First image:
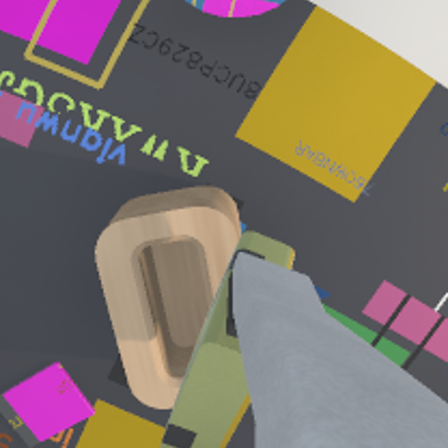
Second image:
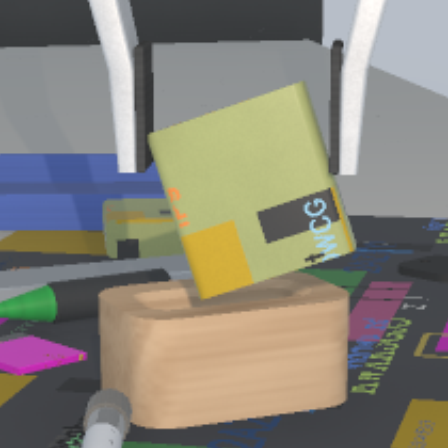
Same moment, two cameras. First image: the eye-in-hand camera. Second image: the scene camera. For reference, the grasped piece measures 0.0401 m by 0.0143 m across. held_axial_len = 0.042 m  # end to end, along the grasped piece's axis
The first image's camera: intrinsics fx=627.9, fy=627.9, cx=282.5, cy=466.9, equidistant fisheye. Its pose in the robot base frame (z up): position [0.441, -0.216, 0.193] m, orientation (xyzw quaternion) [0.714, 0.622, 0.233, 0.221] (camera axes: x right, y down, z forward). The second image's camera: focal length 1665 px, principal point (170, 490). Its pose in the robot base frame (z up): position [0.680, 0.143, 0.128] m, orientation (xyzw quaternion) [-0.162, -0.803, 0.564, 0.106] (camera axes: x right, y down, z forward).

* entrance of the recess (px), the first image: (179, 315)
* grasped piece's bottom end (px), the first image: (244, 295)
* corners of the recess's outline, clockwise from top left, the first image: (135, 250), (195, 239), (221, 375), (166, 383)
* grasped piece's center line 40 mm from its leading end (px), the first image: (210, 405)
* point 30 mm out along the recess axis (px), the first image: (169, 364)
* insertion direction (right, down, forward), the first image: [-0.06, -0.61, 0.79]
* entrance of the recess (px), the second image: (223, 293)
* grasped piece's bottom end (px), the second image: (278, 272)
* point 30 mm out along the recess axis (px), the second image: (222, 177)
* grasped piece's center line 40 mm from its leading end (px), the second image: (228, 116)
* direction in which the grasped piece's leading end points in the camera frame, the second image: [0.32, 0.92, 0.21]
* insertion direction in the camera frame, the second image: [0.01, 0.94, 0.34]
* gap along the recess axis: 8.9 mm
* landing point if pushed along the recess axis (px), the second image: (278, 307)
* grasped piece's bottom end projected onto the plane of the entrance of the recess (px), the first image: (243, 284)
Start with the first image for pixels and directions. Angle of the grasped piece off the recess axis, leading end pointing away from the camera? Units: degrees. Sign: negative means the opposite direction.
-17.1
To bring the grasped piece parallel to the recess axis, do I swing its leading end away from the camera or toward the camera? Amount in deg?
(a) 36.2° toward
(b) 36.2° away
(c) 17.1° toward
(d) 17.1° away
d
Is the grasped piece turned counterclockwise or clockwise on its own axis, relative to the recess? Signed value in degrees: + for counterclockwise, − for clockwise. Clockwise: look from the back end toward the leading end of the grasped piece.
-29.4
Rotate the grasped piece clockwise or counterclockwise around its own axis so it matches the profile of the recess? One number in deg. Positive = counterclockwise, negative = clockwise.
29.4
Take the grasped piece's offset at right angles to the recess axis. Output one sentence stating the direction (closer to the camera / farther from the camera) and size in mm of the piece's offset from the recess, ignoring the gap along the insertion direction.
The piece is 11.4 mm closer to the camera.
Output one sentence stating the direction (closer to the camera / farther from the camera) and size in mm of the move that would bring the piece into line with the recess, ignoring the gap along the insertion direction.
Move it 11.4 mm farther from the camera.
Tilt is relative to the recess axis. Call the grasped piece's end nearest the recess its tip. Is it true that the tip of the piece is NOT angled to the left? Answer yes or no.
yes
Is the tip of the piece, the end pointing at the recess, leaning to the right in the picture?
Yes
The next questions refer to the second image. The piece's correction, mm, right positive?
-14.0 mm
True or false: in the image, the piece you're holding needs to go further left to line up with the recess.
True
